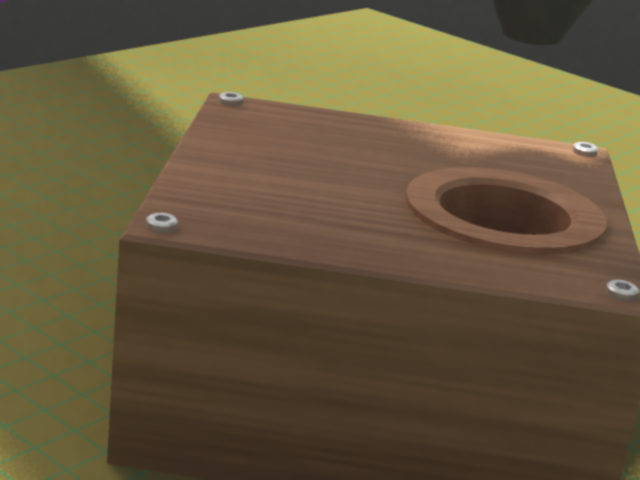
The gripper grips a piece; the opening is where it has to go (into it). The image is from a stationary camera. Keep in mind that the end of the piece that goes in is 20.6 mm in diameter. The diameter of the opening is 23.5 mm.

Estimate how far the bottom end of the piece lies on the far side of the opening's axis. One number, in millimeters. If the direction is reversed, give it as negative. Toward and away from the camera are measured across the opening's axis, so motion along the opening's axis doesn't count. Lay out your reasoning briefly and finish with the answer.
Lower end at (532, 34), opening at (506, 204)
Gap along the axis ≈ 31.2 mm
Pushed straight in, it lands at (500, 205)
Its miss has a component of 2.1 px nearer to the camera
Scale that way ≈ 2.05 px/mm
Offset = 2.1 / 2.05 = 1.0 mm
So: -1.0

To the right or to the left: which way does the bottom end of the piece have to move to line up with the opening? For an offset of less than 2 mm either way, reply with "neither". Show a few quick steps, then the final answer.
Lower end at (532, 34), opening at (506, 204)
Gap along the axis ≈ 31.2 mm
Pushed straight in, it lands at (500, 205)
Its miss has a component of 5.6 px to the left
Scale that way ≈ 5.69 px/mm
Offset = 5.6 / 5.69 = 1.0 mm
So: neither

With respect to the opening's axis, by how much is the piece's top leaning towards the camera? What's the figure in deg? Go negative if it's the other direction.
4

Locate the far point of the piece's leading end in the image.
(533, 25)

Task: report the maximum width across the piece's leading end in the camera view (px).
61

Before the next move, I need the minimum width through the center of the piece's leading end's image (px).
19

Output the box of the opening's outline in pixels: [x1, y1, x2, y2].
[441, 179, 572, 232]

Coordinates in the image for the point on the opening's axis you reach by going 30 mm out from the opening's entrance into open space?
(536, 40)

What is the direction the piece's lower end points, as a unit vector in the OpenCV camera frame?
[-0.09, 0.88, 0.47]
